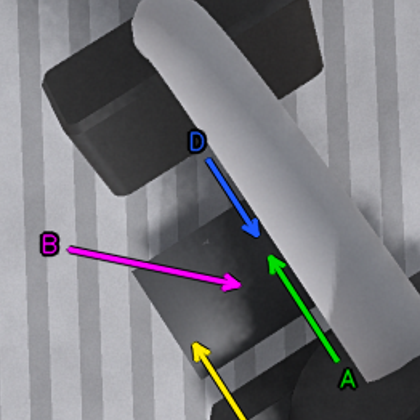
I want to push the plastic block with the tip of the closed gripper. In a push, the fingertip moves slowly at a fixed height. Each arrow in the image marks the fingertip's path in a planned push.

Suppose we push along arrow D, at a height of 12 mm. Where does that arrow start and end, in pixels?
From (208, 160) to (256, 234)

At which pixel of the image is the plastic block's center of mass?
(230, 283)

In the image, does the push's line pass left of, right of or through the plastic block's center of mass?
Right of it

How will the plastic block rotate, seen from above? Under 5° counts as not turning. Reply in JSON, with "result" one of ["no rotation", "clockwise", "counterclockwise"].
{"result": "clockwise"}
